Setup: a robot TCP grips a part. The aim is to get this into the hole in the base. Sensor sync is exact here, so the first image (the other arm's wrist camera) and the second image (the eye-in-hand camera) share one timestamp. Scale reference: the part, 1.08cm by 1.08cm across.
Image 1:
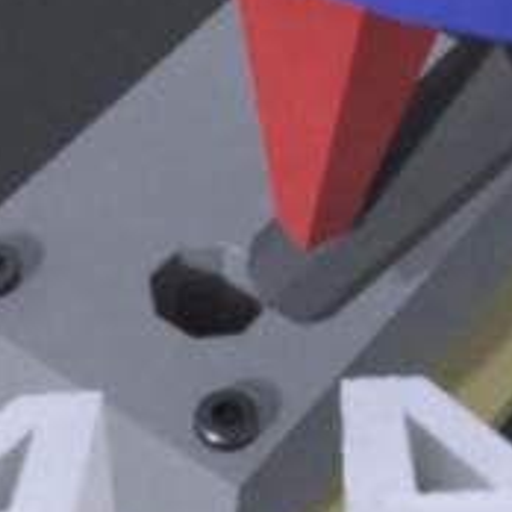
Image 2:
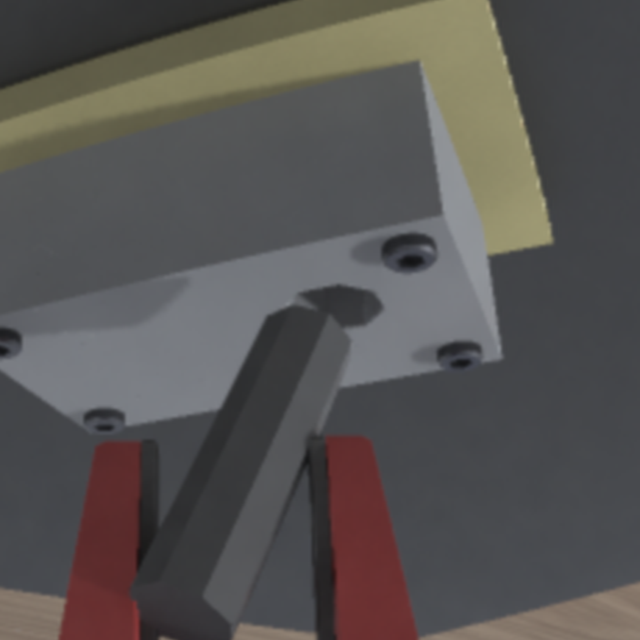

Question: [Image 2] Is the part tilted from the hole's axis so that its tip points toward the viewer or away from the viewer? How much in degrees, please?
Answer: 21.2° away
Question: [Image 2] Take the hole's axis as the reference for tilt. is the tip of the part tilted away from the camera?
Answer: yes
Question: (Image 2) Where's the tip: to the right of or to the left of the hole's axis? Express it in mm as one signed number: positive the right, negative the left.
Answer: -3.5
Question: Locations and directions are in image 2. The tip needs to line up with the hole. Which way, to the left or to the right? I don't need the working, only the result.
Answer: right
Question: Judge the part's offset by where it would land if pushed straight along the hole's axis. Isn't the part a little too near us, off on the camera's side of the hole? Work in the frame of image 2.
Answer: Yes
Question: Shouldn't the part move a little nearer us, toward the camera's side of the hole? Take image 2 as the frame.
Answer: No
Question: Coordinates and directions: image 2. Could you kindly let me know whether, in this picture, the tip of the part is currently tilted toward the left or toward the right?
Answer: The tip is tilted toward the right.
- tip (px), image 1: (292, 277)
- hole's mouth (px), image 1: (210, 289)
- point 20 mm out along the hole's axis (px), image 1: (217, 164)
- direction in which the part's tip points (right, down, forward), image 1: [-0.55, 0.47, 0.70]
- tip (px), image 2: (307, 340)
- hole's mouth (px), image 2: (333, 309)
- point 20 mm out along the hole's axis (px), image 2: (343, 452)
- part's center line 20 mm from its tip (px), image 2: (252, 461)
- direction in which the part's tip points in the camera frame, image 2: [0.36, -0.72, 0.59]
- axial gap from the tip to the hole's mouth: 8.6 mm
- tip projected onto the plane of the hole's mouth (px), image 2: (303, 279)
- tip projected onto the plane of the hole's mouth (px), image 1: (287, 327)
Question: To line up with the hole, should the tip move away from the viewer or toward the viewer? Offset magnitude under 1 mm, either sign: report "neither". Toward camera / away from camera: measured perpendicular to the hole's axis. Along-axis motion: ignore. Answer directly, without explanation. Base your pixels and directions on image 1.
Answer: away
